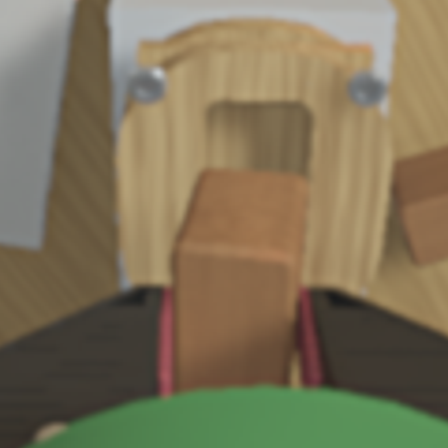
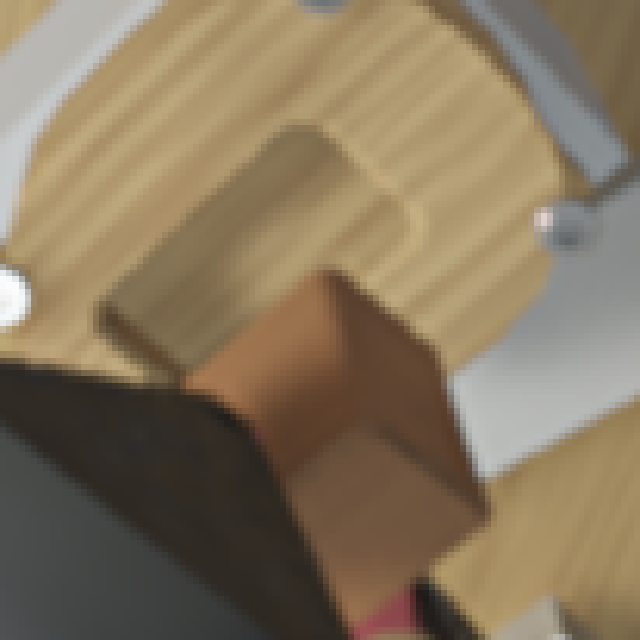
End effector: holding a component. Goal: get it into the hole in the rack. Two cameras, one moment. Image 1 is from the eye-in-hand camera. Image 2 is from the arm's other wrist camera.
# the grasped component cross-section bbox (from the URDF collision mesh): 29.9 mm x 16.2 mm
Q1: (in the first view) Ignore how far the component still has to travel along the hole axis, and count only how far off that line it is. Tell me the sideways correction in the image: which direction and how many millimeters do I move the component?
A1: Right, 1 mm
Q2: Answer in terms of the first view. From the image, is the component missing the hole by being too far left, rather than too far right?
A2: Yes
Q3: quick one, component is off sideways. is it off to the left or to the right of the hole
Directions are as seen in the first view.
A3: to the left
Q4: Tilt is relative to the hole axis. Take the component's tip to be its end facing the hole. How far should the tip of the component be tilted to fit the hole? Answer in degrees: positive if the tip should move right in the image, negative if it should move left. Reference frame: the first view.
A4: -9.3°
